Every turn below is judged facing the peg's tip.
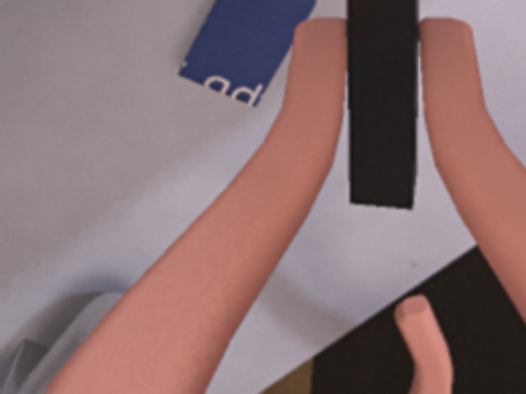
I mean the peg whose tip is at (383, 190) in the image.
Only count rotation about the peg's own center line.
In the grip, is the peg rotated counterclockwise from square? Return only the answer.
yes
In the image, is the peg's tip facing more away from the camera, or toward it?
away
